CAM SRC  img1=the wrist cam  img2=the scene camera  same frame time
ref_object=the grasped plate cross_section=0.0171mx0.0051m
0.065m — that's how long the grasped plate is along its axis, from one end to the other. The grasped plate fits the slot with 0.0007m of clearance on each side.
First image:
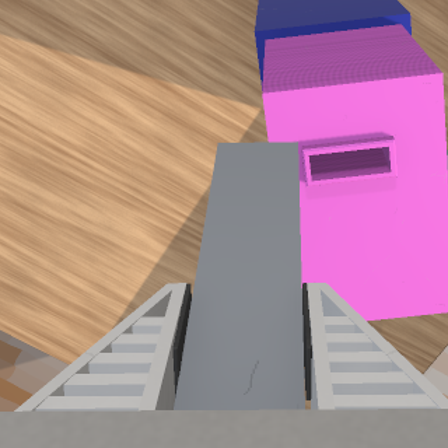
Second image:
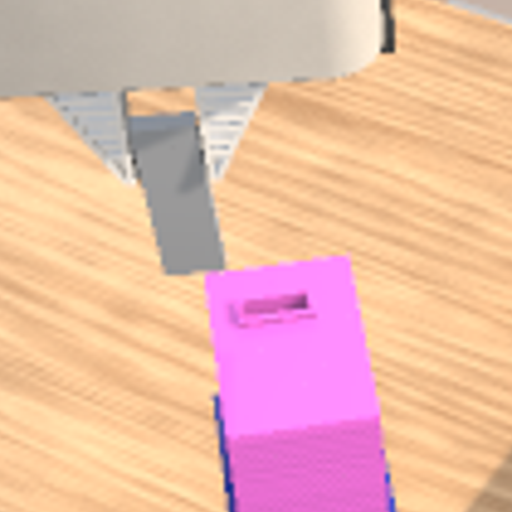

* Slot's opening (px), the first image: [350, 164]
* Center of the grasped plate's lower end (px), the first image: [258, 151]
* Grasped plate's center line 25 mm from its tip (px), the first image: [253, 228]
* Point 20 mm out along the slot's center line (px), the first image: [360, 204]
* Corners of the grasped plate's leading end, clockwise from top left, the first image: [217, 142], [298, 141], [298, 160], [219, 162]
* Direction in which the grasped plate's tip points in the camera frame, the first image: [0.01, -0.46, 0.89]
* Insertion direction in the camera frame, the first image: [-0.01, -0.29, 0.96]
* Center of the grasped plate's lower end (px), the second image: [195, 266]
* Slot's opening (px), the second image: [274, 304]
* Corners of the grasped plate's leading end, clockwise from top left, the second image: [164, 262], [226, 256], [227, 271], [165, 277]
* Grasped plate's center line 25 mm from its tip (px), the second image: [183, 213]
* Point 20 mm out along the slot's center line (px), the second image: [268, 252]
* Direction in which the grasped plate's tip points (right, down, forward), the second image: [0.04, 0.54, 0.84]
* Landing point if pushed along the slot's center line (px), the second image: [199, 291]
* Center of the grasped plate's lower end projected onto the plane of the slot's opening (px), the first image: [259, 135]
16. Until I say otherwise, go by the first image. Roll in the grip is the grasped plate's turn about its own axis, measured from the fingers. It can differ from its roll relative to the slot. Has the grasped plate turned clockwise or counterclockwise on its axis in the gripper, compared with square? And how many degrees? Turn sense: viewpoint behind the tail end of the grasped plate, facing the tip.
Counterclockwise, 2°
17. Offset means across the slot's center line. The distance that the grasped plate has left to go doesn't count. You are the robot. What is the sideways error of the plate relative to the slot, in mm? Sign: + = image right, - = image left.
-20.0 mm
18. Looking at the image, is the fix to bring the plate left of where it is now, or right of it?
The fix is to bring it right.
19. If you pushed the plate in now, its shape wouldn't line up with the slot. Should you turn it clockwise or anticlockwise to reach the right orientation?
Turn it anticlockwise.
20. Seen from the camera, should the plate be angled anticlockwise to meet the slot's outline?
Yes
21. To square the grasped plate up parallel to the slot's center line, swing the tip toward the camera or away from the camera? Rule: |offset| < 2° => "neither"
Away
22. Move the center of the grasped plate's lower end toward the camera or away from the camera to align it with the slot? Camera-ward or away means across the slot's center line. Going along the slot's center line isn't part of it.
Away
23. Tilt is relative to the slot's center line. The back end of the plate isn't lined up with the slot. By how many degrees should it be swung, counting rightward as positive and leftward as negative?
+2°
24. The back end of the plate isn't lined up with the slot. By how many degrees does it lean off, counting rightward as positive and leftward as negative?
-2°
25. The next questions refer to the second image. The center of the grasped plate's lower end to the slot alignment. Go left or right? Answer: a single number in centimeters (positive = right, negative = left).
2.00
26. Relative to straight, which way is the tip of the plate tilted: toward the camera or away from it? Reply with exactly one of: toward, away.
away
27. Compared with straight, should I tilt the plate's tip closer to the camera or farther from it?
Closer to the camera.
